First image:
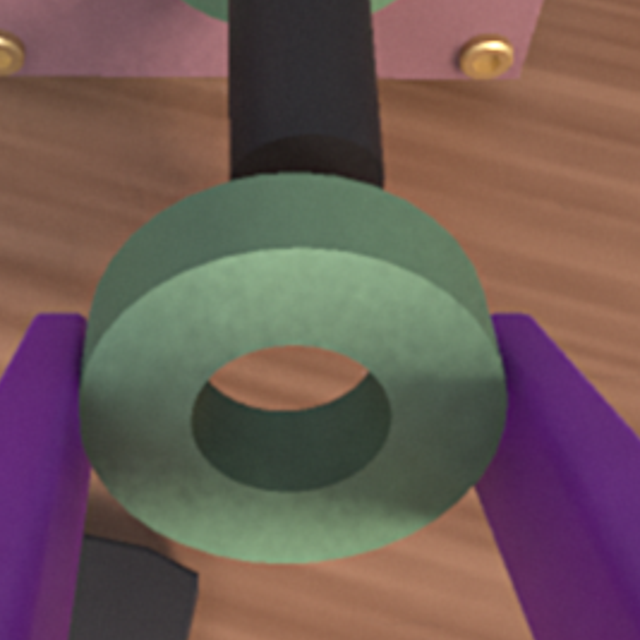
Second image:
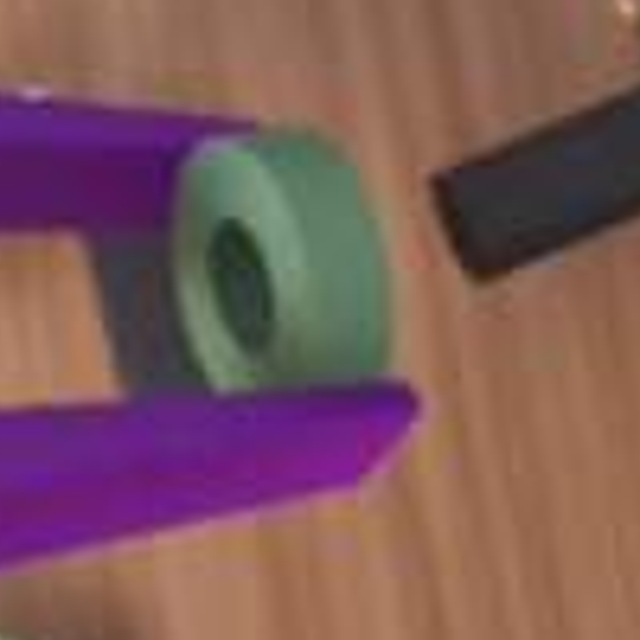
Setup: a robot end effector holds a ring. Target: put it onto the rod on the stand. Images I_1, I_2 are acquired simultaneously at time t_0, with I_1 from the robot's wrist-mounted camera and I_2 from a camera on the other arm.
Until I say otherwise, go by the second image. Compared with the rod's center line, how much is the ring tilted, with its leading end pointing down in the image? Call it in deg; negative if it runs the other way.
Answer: 9.6

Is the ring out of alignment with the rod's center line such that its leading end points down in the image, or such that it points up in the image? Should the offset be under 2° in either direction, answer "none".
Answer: Down

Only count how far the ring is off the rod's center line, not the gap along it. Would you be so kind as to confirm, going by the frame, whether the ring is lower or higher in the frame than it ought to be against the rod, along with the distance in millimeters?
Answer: Higher, 2 mm

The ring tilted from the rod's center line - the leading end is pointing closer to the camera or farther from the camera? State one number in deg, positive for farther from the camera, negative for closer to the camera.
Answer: 17.0

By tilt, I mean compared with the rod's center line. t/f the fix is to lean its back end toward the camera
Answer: false

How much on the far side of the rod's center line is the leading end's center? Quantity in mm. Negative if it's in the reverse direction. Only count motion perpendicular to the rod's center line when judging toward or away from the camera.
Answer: 1

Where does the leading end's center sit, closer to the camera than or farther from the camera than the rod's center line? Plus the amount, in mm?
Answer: Farther, 1 mm
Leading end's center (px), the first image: [286, 341]
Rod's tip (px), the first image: [306, 185]
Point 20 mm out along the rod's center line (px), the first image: [315, 372]
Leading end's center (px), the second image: [318, 269]
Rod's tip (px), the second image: [457, 230]
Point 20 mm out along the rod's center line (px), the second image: [303, 296]
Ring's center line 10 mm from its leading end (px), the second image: [243, 285]
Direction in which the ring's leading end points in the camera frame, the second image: [0.85, -0.24, 0.47]
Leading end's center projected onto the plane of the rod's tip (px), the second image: [448, 213]
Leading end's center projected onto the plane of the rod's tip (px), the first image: [281, 184]
